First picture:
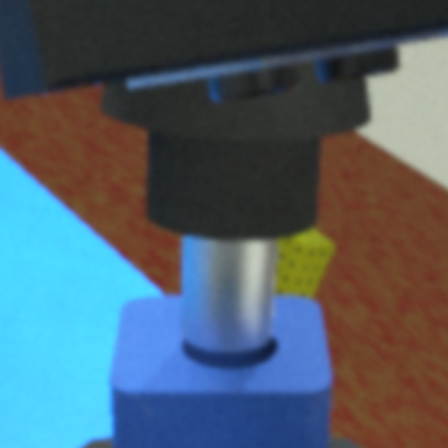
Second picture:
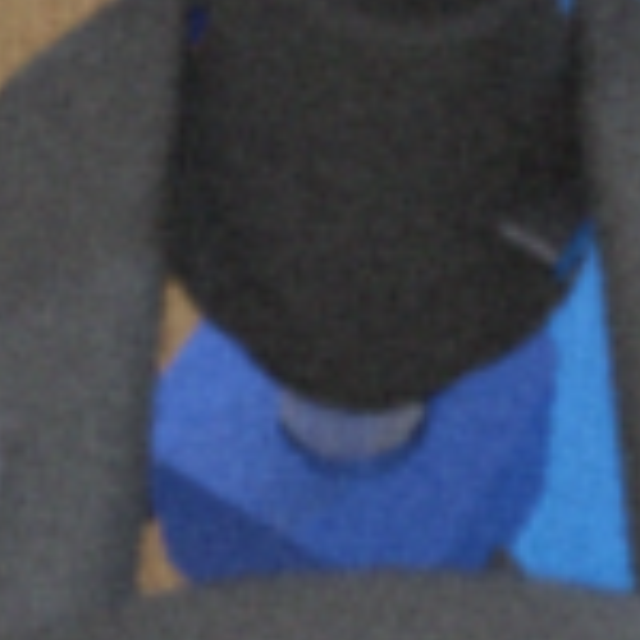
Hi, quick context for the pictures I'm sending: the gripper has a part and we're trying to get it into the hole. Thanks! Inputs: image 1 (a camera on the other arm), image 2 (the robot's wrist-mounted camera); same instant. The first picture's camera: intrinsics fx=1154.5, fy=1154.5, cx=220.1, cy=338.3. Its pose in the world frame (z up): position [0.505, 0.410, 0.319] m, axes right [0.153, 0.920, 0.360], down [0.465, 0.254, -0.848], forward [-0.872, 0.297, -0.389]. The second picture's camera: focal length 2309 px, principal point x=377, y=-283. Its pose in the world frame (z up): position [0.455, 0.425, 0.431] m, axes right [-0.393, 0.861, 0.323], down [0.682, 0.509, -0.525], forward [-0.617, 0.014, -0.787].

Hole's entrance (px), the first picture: x=229, y=345
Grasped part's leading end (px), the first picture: x=226, y=335
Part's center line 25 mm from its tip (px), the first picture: x=234, y=130
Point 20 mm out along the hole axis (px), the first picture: x=230, y=190
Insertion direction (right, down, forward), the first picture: [0.00, 0.88, 0.47]
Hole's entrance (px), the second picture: x=354, y=406
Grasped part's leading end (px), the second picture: x=349, y=395
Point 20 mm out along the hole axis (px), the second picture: x=349, y=276
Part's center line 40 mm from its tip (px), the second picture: x=386, y=75
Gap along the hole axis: 0.1 cm
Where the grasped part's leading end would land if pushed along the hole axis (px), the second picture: x=349, y=403
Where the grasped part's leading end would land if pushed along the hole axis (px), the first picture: x=226, y=345

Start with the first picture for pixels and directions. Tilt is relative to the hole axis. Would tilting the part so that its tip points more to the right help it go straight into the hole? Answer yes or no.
yes

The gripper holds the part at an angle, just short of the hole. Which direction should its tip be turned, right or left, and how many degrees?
Right, 2 degrees

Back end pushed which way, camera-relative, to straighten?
Toward the camera.
